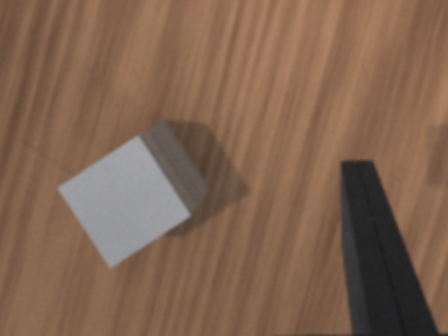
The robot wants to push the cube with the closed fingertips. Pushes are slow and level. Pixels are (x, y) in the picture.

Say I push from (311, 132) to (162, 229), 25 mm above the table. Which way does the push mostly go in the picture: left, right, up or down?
left

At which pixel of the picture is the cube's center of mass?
(139, 187)

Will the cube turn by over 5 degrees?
Yes.
